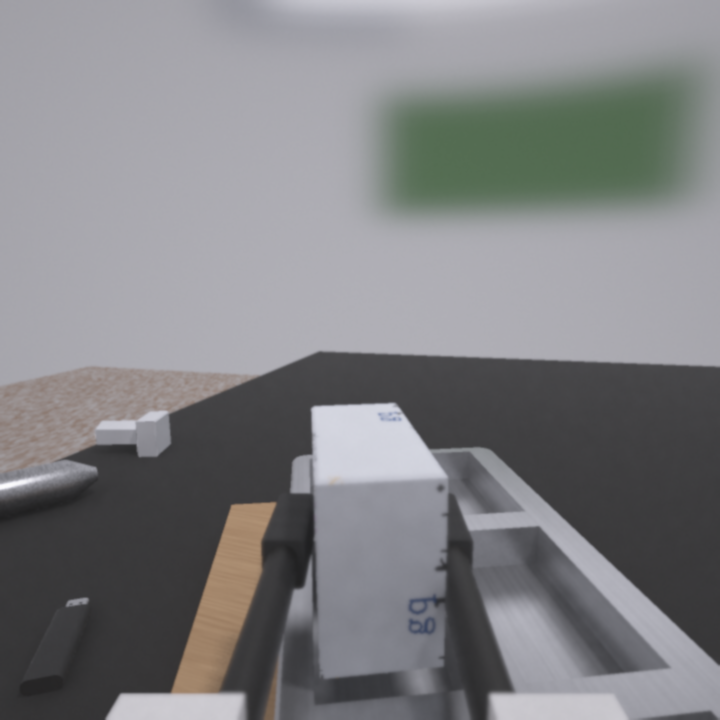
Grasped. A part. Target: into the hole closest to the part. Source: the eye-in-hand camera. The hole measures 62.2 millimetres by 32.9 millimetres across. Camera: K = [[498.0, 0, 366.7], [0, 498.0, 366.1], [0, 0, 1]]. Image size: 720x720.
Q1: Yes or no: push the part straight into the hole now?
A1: Yes. It's lined up and straight, so slide it straight in.
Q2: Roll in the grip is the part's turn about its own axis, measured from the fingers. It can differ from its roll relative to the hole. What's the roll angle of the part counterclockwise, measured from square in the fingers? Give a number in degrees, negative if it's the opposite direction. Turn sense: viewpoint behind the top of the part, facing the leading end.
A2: 7
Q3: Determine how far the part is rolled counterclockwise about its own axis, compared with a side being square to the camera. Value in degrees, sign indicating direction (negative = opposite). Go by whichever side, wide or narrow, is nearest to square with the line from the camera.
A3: 7
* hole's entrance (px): (375, 598)
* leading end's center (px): (366, 592)
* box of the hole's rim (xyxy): [311, 534, 476, 705]
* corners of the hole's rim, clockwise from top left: (311, 540), (412, 534), (476, 688), (314, 705)
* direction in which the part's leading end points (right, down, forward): [0.01, 0.98, 0.18]
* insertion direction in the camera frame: [0.00, 0.98, 0.18]
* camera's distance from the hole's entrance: 14.4 cm
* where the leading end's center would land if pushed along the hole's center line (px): (366, 601)
